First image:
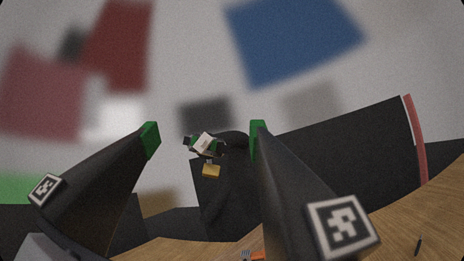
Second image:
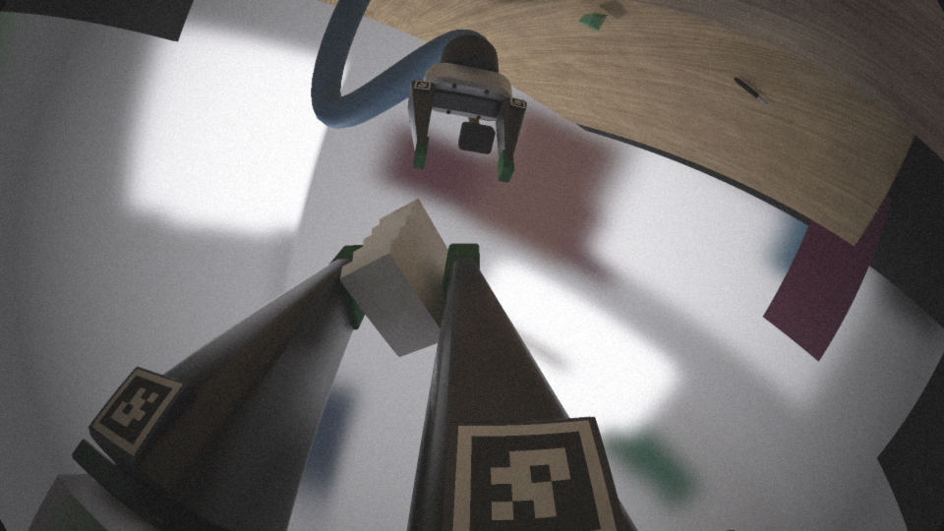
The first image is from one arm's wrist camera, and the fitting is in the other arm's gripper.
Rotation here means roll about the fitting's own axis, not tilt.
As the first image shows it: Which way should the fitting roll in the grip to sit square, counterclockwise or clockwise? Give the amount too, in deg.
counterclockwise, 26 deg
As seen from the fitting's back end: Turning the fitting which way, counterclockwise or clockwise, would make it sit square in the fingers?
clockwise
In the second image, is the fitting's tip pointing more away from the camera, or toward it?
away
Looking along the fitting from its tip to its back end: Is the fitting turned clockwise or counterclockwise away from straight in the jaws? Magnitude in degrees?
clockwise, 26 deg
